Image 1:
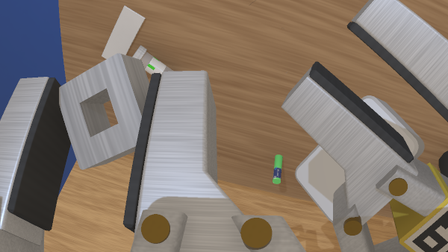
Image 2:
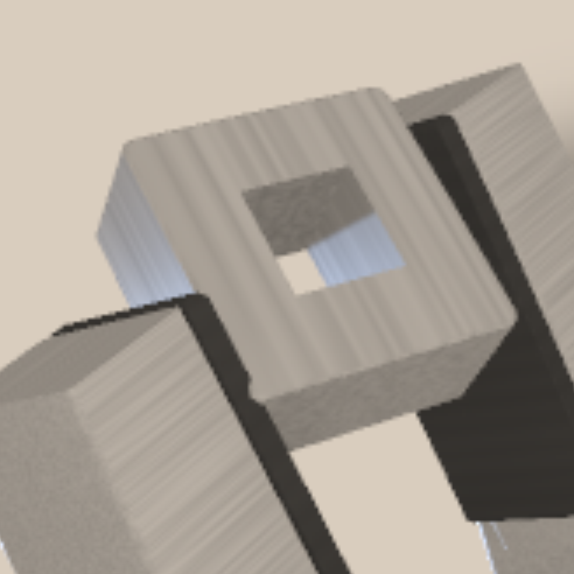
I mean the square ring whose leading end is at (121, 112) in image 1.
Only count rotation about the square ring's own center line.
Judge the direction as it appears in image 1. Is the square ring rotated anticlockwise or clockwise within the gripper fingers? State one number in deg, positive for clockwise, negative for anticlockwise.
-22.1
